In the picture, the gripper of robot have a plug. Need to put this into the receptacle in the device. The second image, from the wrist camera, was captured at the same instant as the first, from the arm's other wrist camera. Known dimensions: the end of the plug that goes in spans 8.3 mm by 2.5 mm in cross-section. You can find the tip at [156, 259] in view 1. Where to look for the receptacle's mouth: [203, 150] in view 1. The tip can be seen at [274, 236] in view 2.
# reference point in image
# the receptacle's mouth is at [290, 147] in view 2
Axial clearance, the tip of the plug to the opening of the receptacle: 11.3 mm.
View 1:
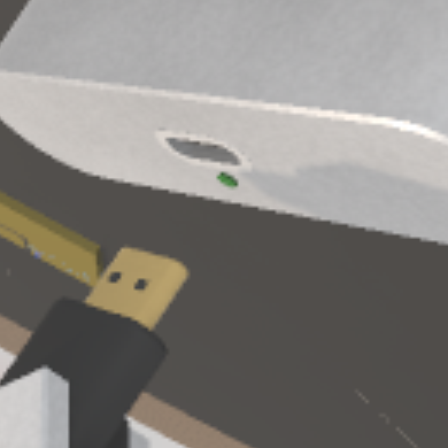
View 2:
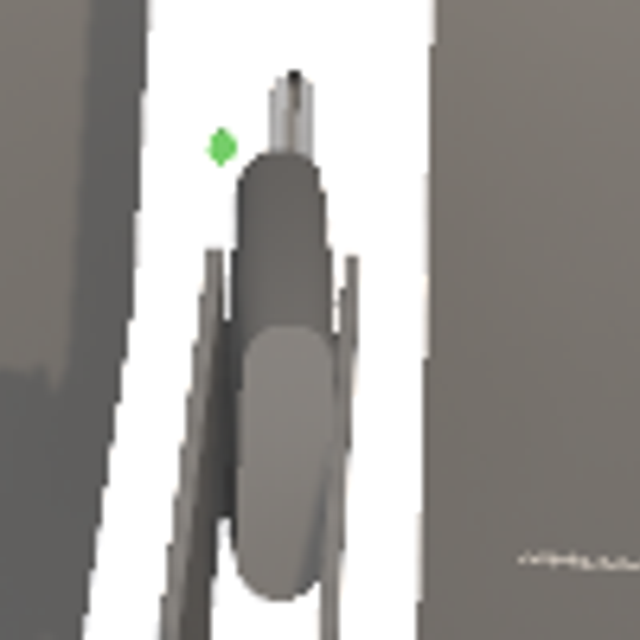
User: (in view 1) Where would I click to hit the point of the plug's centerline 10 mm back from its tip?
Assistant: [94, 350]

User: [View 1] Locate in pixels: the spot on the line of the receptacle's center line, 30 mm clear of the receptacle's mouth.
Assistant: [33, 432]

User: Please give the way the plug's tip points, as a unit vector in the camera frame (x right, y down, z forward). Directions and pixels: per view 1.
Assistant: [0.54, -0.78, 0.32]

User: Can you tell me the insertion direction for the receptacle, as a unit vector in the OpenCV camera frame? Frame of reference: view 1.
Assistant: [0.50, -0.81, 0.30]

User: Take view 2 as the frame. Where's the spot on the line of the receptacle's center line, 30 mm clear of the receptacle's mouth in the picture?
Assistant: [272, 335]

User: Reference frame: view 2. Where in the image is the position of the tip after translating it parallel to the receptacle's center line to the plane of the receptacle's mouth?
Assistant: [280, 173]

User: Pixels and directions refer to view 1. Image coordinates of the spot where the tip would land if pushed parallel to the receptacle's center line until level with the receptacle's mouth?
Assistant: [217, 156]

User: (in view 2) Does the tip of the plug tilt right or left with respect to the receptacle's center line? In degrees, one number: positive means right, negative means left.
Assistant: -3

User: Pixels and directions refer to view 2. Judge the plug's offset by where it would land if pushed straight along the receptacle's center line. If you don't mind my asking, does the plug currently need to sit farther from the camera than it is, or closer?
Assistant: closer

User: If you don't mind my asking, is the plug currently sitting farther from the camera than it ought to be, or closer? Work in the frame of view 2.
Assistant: farther
